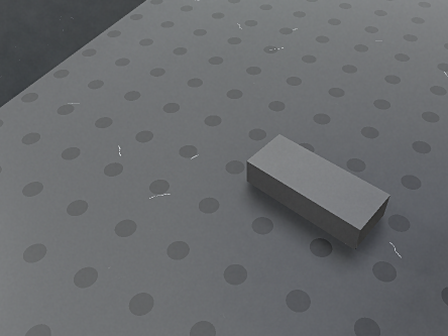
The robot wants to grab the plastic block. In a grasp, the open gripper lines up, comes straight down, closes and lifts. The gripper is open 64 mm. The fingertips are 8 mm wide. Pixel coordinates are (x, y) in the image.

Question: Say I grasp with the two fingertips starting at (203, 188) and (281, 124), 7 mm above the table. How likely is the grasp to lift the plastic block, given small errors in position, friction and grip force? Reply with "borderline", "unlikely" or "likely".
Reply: unlikely
